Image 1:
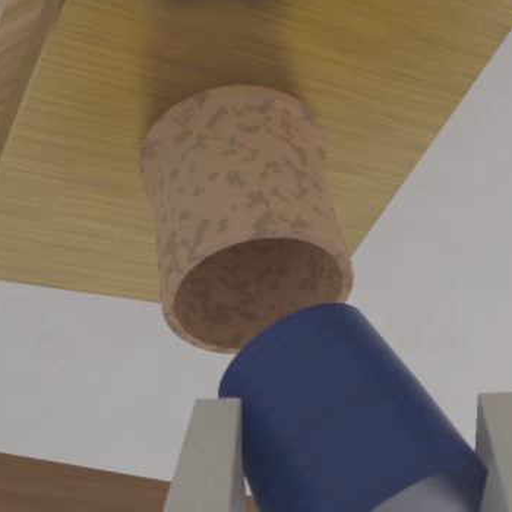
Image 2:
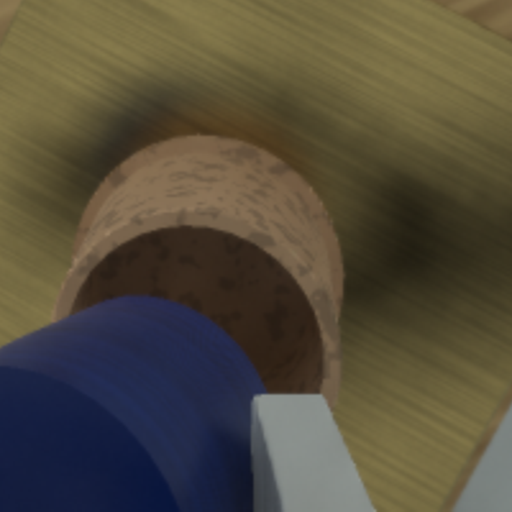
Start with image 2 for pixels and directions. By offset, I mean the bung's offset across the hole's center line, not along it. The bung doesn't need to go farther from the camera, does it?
No, it doesn't.
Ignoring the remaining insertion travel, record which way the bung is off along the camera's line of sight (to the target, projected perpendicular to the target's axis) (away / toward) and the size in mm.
Away, 3.0 mm
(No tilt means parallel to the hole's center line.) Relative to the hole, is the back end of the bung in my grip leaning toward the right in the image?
No
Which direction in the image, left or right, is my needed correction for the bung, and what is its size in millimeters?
Right, 3.2 mm
